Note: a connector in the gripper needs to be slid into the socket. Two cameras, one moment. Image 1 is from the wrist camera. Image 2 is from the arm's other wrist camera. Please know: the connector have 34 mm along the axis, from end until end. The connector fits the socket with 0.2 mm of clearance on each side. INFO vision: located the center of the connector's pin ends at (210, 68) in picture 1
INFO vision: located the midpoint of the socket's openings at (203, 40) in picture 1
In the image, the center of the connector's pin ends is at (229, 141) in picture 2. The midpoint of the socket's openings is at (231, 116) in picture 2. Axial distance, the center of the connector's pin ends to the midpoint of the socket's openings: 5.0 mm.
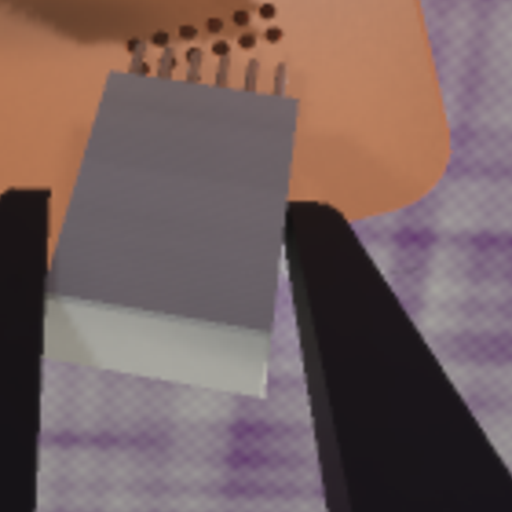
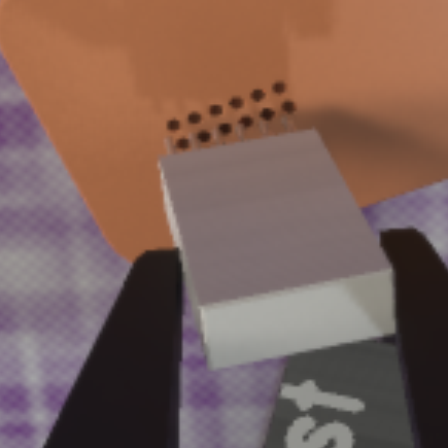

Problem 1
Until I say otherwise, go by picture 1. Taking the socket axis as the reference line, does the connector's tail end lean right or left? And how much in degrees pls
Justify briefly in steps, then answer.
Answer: Leading end at (210, 68)
30 mm back along its center line: (160, 306)
If it were straight, that would be at (262, 283)
The difference has a component of 104.4 px left
At about 13.84 px/mm, that's 104.4 / 13.84 = 7.5 mm
Its tail end leans asin(7.5 / 30) = 14° that way, so its leading end points right
Answer: Left, 14°
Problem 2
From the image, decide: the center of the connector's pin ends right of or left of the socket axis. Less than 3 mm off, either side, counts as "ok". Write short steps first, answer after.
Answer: Leading end at (210, 68), socket at (203, 40)
Gap along the axis ≈ 5.0 mm
Pushed straight in, it lands at (203, 41)
Its miss has a component of 0.3 px left
Scale that way ≈ 10.81 px/mm
Offset = 0.3 / 10.81 = 0.0 mm
Answer: ok
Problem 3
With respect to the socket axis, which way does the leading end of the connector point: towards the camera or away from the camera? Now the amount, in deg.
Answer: Towards, 2°
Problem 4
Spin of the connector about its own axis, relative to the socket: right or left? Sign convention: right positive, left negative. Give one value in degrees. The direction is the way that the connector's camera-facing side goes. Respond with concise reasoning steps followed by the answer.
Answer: Across its leading end, its midline runs from (140, 58) to (281, 79)
Matched to the socket, that would run from (142, 76) to (279, 60)
So it's rolled about 18° right
Answer: +18
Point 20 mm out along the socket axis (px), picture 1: (233, 164)
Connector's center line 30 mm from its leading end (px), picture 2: (290, 294)
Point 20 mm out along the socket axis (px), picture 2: (221, 227)
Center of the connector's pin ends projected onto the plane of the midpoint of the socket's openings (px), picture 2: (231, 116)
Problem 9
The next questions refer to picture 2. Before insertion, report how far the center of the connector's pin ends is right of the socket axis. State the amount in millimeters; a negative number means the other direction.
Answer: 0.0
